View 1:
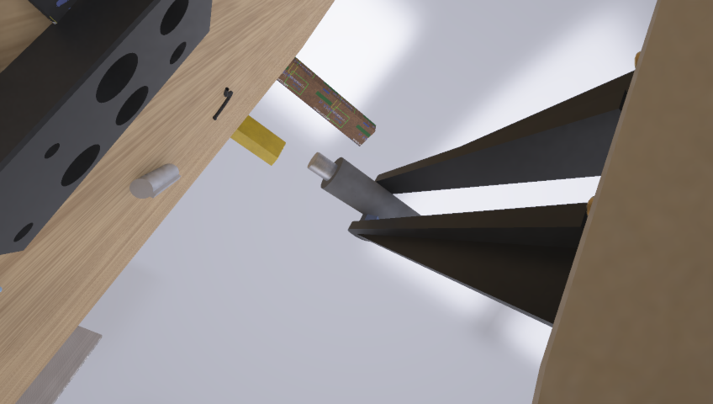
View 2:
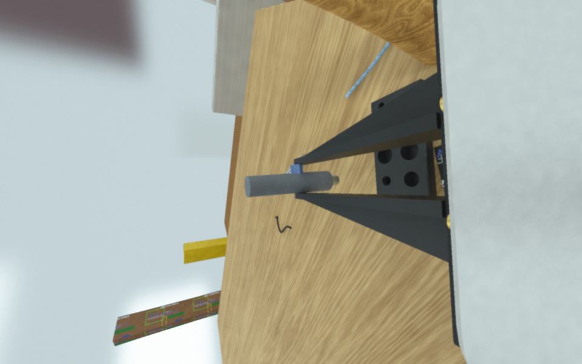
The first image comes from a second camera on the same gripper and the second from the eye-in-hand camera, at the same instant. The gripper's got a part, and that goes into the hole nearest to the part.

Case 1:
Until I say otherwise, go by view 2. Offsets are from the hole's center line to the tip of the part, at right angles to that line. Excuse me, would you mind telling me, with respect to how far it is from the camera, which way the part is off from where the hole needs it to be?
Too far from the camera

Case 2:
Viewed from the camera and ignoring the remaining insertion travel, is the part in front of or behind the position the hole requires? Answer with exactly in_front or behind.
behind

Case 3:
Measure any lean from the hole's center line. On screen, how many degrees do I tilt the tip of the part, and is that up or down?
2°, down

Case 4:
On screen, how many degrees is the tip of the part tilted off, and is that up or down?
2°, up

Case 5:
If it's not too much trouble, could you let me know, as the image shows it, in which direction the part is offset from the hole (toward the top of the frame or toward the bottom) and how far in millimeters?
Toward the top of the frame, 2.2 mm

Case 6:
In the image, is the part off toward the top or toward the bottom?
Top
